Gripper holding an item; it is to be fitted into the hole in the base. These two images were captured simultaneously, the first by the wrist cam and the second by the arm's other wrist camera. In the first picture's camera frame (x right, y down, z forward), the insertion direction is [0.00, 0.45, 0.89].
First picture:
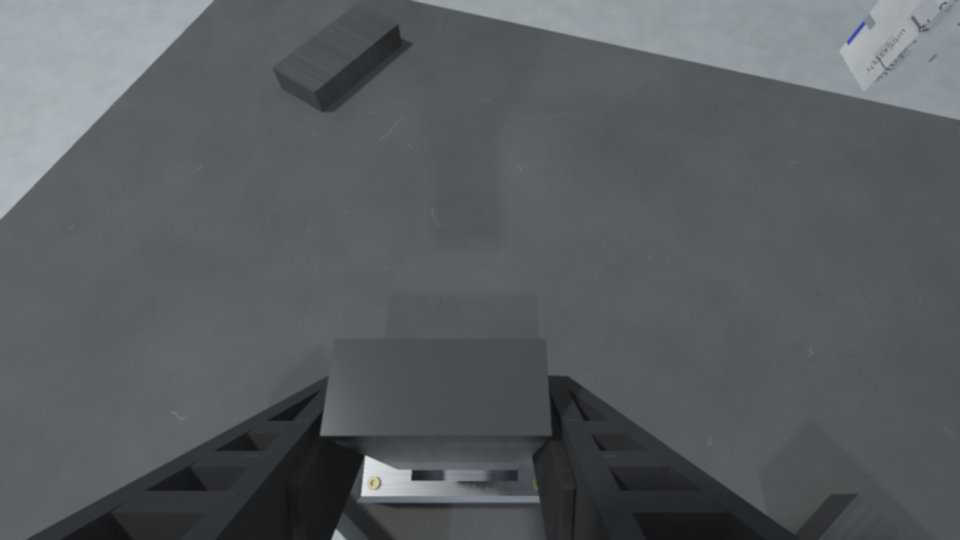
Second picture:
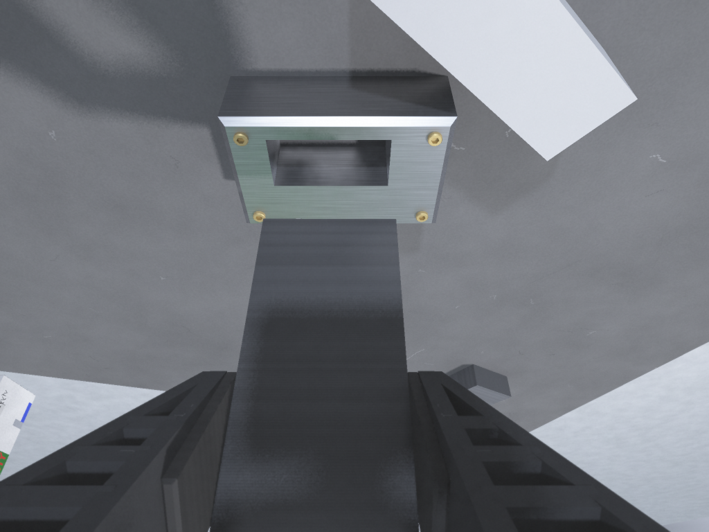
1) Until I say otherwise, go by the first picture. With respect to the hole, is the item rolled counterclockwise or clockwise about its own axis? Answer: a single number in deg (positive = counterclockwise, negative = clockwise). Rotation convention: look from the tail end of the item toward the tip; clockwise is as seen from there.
0.0
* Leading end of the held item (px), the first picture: (457, 442)
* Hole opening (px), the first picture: (464, 453)
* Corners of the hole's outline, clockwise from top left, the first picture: (414, 426), (516, 426), (518, 480), (410, 480)
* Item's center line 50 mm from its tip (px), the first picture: (446, 408)
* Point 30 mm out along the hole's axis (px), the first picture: (461, 442)
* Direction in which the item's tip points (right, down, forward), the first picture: [0.00, 0.46, 0.89]
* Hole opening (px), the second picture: (329, 164)
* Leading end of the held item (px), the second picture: (330, 237)
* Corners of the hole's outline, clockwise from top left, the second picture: (265, 139), (391, 139), (388, 185), (274, 185)
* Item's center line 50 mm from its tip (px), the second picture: (321, 441)
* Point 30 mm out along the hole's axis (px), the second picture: (325, 242)
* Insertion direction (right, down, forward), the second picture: [0.00, -0.79, 0.61]
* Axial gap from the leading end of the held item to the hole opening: 28.3 mm
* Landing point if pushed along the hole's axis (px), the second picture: (333, 164)
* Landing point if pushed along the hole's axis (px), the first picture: (461, 452)
